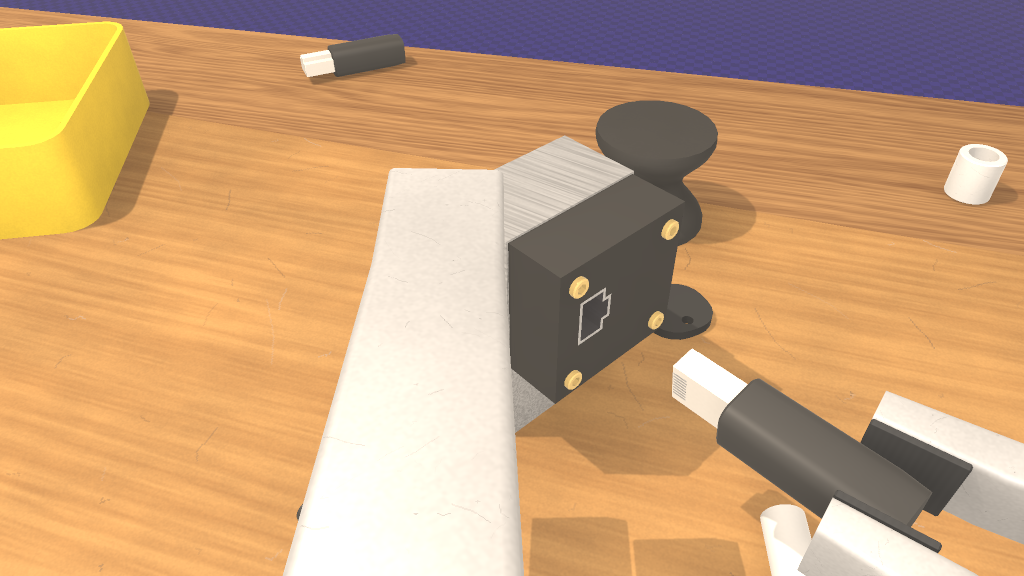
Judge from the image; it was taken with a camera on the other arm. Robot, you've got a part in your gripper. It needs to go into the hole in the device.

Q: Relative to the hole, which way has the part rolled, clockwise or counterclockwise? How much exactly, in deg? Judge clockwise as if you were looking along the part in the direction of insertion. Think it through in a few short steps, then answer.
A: Across its tip, its midline runs from [668, 384] to [693, 360]
Matched to the hole, that would run from [668, 382] to [693, 362]
So it's rolled about 9° counterclockwise
So: 9° counterclockwise
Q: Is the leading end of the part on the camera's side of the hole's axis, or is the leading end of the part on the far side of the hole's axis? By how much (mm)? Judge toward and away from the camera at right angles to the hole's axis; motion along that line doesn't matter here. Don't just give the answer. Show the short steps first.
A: Tip at [681, 372], hole at [591, 316]
Gap along the axis ≈ 24.8 mm
Pushed straight in, it lands at [600, 317]
Its miss has a component of 7.9 px away from the camera
Scale that way ≈ 1.94 px/mm
Offset = 7.9 / 1.94 = 4.1 mm
So: 4.1 mm to the far side
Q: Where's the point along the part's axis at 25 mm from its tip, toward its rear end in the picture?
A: [776, 437]
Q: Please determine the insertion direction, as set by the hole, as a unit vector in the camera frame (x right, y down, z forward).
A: [-0.67, -0.48, 0.57]
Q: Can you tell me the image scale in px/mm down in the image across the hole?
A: 4.1
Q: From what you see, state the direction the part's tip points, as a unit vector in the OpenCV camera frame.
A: [-0.67, -0.48, 0.56]
